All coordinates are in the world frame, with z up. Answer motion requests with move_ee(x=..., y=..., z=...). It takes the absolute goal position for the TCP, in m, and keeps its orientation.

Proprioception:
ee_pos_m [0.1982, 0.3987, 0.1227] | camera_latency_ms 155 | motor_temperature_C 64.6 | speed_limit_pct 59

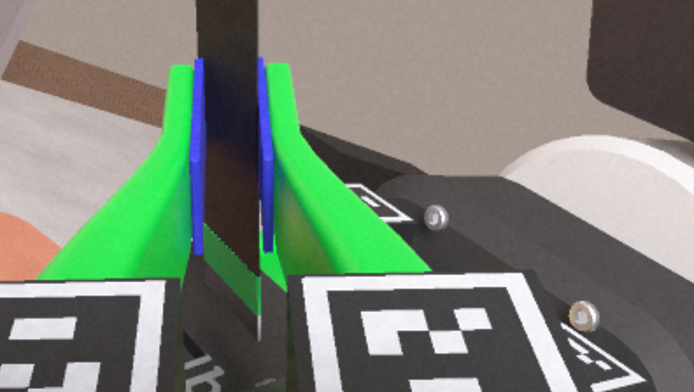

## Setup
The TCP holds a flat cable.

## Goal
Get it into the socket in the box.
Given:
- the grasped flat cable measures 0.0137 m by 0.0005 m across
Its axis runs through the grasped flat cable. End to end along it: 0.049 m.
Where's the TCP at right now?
[0.1982, 0.3987, 0.1227]
